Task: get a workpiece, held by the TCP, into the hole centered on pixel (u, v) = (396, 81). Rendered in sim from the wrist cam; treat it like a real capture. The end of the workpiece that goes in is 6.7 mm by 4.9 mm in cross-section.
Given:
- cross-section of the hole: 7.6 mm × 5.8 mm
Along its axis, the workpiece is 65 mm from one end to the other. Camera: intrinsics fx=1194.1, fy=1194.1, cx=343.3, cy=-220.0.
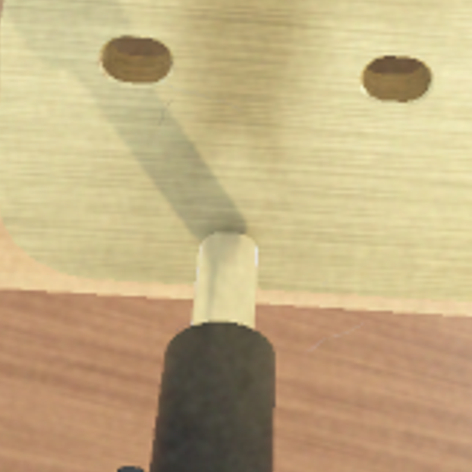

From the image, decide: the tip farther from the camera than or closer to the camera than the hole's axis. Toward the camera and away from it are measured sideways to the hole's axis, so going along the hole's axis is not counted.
Farther
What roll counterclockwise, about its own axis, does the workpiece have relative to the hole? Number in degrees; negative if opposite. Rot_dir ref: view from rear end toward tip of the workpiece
0
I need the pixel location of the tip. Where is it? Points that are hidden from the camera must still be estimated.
[228, 249]
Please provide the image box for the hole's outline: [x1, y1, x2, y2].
[362, 58, 431, 103]
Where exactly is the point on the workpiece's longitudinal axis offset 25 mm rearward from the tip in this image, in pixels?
[214, 439]
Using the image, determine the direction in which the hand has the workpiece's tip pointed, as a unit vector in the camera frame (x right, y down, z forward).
[-0.03, -0.35, 0.94]
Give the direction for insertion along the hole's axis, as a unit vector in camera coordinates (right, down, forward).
[-0.04, -0.34, 0.94]
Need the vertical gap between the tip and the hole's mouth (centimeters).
0.12 cm
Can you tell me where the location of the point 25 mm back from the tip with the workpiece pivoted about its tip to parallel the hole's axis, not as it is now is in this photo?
[214, 437]
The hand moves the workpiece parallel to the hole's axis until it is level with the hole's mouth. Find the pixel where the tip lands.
[229, 241]
